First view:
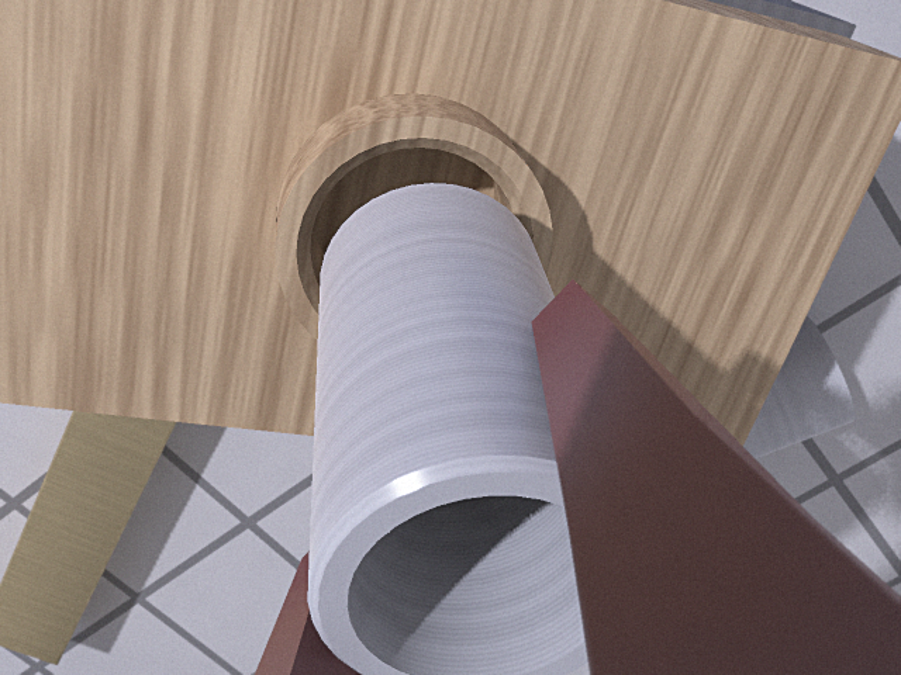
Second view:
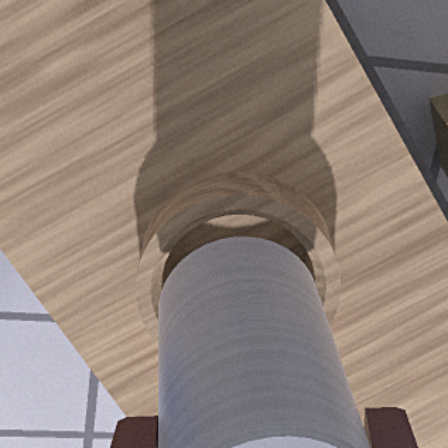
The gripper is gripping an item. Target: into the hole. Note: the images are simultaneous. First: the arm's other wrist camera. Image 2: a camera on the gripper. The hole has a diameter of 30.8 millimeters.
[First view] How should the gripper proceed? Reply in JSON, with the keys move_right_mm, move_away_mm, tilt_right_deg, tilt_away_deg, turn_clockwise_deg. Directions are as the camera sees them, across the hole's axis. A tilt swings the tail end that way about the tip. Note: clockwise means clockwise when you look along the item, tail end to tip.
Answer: {"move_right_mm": -0.6, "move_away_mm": -0.8, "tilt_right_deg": 4, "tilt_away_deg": -2, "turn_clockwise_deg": 0}
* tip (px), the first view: [430, 285]
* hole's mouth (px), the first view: [417, 254]
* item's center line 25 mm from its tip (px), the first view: [449, 393]
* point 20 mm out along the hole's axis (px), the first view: [436, 319]
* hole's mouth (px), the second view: [238, 289]
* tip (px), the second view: [239, 309]
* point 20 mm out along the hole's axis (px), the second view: [240, 346]
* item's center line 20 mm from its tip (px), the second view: [249, 371]
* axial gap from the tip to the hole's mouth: 9.2 mm
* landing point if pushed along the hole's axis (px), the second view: [238, 285]
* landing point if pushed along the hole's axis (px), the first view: [422, 258]
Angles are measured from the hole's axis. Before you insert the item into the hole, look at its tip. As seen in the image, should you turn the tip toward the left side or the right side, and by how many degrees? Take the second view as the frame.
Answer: The right side, 4.1 degrees
